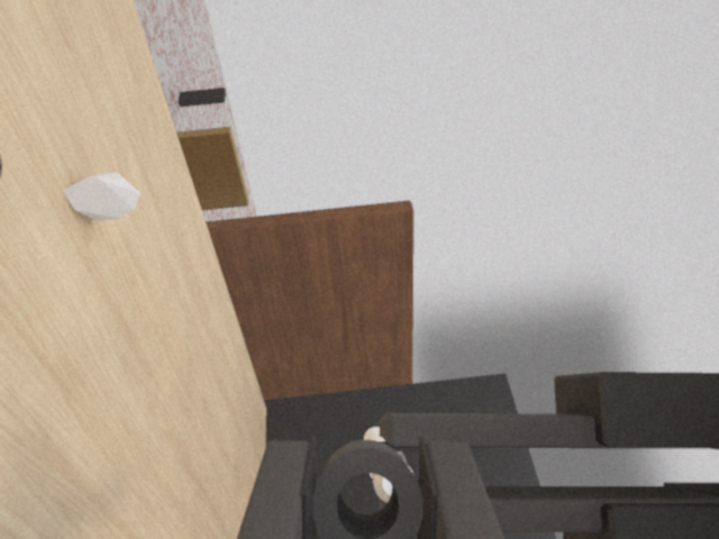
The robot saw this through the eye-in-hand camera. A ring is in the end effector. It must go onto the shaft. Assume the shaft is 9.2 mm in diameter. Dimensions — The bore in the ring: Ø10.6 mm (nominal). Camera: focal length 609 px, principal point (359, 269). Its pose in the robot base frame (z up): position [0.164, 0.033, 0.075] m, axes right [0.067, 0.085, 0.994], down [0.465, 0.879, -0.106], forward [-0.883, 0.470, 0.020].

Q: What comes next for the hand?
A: Move the ring 0.006 m to the right. Then slide it straight on.
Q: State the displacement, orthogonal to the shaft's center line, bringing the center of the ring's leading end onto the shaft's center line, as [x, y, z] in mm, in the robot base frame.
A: [0.6, 0.8, 6.4]
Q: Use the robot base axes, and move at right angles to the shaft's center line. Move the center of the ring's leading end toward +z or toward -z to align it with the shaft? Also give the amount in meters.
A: +z, 0.006 m
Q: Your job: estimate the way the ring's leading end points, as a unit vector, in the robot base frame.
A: [-0.77, 0.64, -0.01]
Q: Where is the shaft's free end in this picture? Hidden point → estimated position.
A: (395, 483)
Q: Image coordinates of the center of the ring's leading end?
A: (365, 486)
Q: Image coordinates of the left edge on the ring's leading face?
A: (320, 487)
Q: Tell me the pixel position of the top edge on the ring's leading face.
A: (365, 439)
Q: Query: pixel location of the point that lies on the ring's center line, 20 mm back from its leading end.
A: (367, 504)
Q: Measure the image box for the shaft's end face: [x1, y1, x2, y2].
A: [382, 470, 407, 496]
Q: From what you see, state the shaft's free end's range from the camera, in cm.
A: 14.0 cm
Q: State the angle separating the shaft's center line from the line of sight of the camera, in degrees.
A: 8°
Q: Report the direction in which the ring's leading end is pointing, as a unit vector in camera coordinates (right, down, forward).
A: [-0.01, 0.20, 0.98]
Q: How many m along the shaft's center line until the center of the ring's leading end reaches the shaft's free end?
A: Unclear from nearly end-on: probably 0.000 to 0.014 m. A look from the side would help.
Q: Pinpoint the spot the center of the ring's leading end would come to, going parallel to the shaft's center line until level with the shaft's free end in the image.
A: (365, 481)
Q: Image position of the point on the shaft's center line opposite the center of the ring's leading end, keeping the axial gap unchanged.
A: (397, 488)
